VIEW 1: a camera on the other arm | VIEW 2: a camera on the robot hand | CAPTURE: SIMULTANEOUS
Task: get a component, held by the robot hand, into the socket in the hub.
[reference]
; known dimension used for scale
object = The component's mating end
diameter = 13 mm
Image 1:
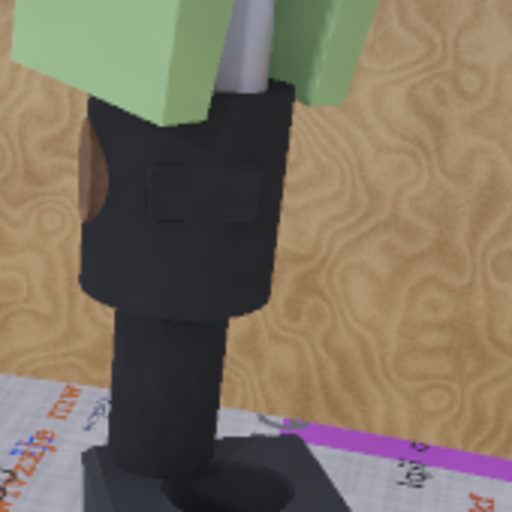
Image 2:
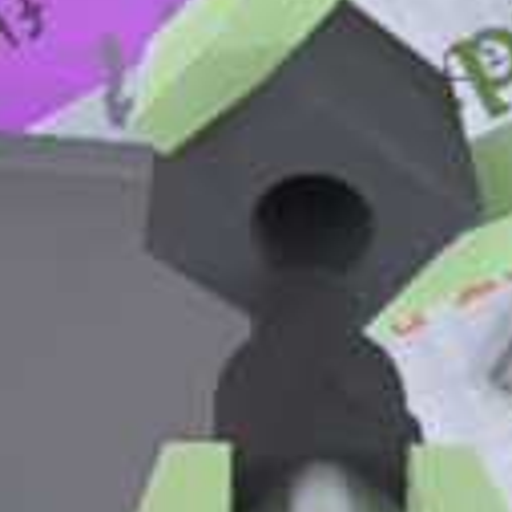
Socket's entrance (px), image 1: (228, 488)
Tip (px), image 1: (160, 453)
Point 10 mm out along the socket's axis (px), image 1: (231, 409)
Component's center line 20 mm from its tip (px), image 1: (173, 300)
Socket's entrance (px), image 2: (311, 228)
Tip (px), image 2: (304, 308)
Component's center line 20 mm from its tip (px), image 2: (309, 395)
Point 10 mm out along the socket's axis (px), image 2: (313, 274)
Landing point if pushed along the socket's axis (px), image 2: (304, 305)
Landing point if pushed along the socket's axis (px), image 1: (160, 458)
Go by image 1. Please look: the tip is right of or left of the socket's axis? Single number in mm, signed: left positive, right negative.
8
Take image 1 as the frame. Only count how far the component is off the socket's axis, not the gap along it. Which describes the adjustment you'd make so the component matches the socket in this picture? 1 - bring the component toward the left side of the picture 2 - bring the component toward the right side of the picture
2
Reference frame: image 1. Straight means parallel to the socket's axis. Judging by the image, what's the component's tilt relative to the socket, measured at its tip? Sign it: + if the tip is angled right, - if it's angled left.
-3.8°
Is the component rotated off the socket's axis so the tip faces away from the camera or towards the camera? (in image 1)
Away
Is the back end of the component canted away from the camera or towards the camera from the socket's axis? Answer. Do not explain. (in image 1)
Towards
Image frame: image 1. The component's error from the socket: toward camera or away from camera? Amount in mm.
Away from camera, 8 mm.
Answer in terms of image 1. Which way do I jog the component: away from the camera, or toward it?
toward
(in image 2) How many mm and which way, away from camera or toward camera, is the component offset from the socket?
11 mm away from the camera.
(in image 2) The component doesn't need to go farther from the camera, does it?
No, it doesn't.
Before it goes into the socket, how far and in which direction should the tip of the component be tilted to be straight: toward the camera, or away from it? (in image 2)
5.2° toward the camera
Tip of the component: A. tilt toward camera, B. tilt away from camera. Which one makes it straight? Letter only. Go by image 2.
A
